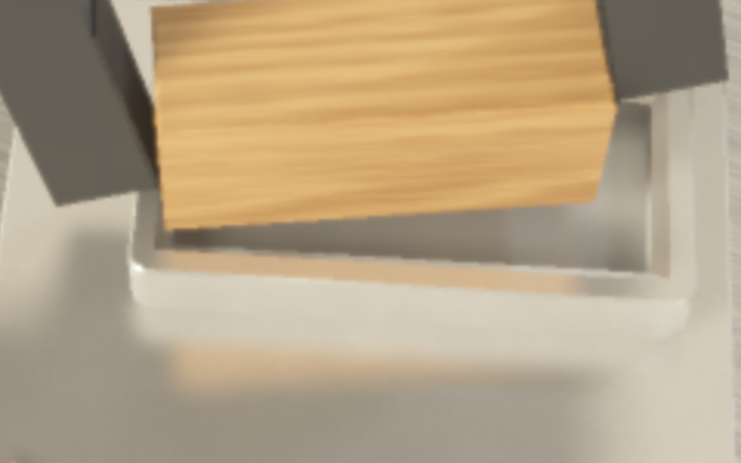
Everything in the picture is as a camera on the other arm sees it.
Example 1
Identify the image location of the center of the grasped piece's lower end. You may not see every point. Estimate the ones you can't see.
[373, 154]

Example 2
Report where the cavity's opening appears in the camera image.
[414, 165]

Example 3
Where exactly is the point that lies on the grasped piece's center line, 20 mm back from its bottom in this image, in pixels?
[378, 67]

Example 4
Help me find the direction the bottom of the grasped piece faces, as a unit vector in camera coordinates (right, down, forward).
[0.03, 0.48, 0.88]

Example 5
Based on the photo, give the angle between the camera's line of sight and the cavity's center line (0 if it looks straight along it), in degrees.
32.0°

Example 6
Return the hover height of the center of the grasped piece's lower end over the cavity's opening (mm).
1.5 mm

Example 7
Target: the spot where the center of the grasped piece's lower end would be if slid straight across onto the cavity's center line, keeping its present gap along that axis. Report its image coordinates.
[415, 158]

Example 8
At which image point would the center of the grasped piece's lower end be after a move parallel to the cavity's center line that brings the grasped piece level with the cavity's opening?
[372, 160]

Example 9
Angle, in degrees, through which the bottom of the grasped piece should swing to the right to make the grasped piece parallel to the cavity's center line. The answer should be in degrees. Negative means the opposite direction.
0.0

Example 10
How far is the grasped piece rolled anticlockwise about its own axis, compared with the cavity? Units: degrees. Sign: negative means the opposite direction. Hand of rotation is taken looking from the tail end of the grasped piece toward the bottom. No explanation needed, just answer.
8.1

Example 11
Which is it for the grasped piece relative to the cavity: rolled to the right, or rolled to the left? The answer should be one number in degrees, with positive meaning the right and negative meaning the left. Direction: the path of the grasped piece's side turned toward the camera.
8.1
